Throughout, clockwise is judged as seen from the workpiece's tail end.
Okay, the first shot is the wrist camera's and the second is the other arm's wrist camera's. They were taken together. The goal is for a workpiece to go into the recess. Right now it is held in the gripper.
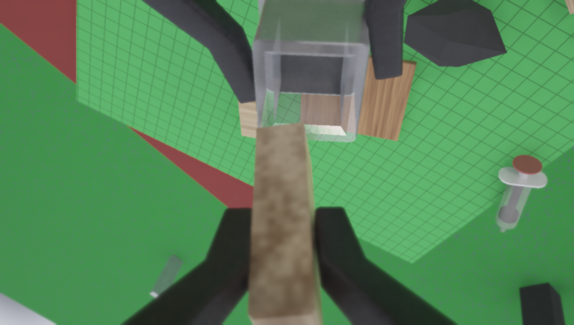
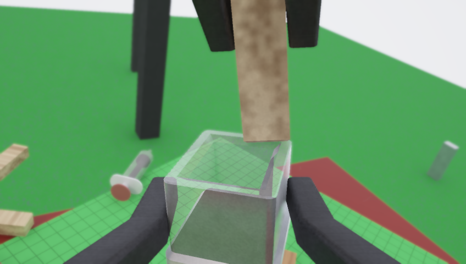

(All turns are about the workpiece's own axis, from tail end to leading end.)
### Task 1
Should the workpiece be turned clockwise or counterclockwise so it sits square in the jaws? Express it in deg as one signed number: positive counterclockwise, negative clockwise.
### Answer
-9
